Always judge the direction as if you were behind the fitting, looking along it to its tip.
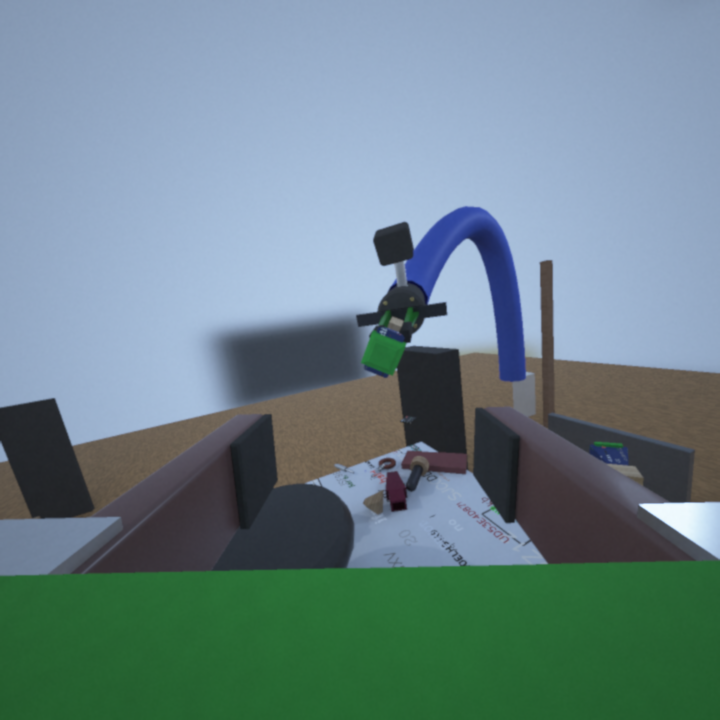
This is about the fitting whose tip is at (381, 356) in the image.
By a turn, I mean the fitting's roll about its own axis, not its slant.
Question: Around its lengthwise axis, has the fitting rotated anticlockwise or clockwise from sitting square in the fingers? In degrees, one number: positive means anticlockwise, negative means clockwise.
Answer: 30
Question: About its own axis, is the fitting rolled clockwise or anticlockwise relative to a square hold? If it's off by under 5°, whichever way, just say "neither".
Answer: anticlockwise
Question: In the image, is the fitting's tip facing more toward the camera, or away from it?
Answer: toward
